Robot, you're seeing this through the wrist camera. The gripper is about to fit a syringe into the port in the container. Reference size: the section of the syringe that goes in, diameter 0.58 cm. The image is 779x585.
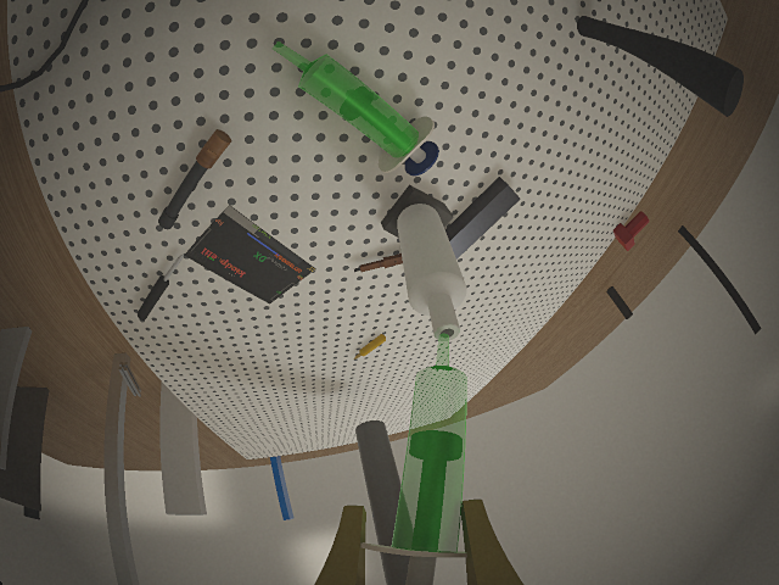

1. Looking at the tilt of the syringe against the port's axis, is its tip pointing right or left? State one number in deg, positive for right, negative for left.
12
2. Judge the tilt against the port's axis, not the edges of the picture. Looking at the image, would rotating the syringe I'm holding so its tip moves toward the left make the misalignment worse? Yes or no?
No
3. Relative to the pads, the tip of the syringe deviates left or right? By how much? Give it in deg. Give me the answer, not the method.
9° right
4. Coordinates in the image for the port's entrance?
[447, 333]
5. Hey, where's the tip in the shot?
[443, 336]
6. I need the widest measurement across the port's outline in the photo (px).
14
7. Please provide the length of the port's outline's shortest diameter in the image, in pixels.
9
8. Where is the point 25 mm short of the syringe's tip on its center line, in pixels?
[441, 385]
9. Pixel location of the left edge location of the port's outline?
[440, 335]
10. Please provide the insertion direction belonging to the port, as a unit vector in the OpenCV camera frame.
[-0.07, -0.66, 0.74]
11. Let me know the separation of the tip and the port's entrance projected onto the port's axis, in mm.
1
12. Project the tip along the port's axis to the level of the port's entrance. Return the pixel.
[443, 334]
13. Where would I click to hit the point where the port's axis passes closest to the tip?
[447, 335]
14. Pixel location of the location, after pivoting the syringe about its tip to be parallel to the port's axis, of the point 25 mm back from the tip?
[454, 384]
